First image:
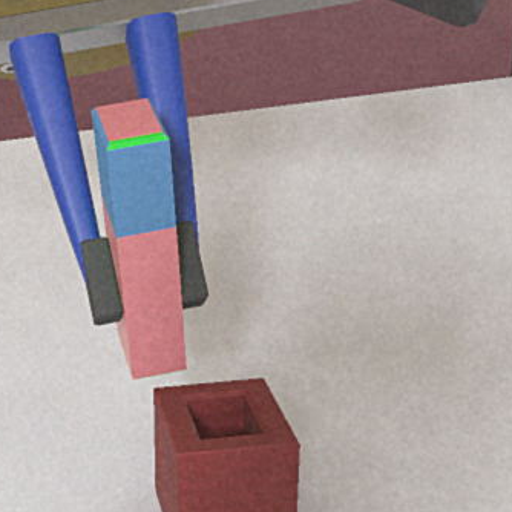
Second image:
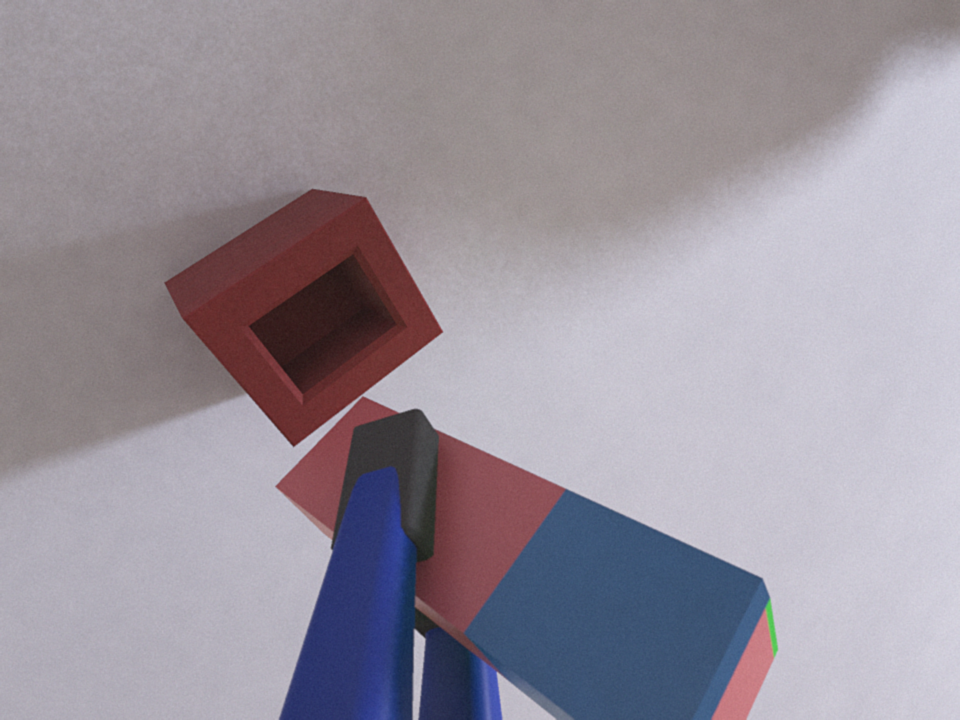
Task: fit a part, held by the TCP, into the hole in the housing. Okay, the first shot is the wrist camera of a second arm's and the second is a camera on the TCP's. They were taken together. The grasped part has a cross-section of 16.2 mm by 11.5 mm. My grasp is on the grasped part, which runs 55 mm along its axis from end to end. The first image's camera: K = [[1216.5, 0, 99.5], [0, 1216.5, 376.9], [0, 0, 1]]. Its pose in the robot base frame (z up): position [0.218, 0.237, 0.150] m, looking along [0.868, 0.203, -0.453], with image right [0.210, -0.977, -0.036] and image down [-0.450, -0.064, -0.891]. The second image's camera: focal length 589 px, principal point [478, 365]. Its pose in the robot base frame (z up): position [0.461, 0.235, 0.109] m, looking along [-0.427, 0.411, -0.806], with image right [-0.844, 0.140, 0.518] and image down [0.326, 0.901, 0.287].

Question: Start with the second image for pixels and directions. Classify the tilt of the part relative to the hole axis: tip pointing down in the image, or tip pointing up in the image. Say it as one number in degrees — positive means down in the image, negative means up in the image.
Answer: 1

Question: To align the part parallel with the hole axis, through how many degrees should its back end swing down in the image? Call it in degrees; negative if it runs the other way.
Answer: 1

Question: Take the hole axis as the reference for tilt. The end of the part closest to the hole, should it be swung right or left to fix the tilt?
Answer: It should be swung right.

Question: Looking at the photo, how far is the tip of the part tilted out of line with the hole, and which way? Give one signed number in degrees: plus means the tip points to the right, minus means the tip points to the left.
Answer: -13°

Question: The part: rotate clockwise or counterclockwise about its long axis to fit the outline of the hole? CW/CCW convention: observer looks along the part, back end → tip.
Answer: Clockwise

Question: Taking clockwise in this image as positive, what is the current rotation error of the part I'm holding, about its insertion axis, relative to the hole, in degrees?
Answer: -2°

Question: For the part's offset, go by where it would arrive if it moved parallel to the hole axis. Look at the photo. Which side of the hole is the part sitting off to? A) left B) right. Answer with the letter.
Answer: A

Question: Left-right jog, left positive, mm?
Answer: -3.2 mm

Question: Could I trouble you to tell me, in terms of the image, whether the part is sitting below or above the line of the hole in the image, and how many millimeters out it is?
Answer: Below, 16.8 mm

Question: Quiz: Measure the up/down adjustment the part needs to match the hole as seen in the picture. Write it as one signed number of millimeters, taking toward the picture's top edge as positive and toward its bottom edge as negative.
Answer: +16.8 mm
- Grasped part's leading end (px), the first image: [151, 354]
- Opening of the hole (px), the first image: [223, 413]
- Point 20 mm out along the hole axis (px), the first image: [224, 326]
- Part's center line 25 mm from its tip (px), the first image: [142, 256]
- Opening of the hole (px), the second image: [329, 326]
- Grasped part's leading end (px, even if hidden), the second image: [339, 462]
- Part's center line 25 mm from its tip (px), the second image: [462, 538]
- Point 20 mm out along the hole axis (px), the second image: [382, 366]
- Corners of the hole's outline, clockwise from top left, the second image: [249, 327], [355, 254], [399, 325], [304, 396]
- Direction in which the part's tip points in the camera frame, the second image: [-0.70, -0.22, 0.68]
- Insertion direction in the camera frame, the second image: [-0.52, -0.29, 0.81]
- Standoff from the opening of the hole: 9.9 mm
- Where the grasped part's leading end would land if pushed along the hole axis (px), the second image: [318, 435]
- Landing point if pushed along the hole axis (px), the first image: [152, 395]

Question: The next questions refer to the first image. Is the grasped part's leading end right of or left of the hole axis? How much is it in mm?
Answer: Left, 15.0 mm

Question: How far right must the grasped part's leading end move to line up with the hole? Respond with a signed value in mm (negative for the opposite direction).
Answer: 15.0
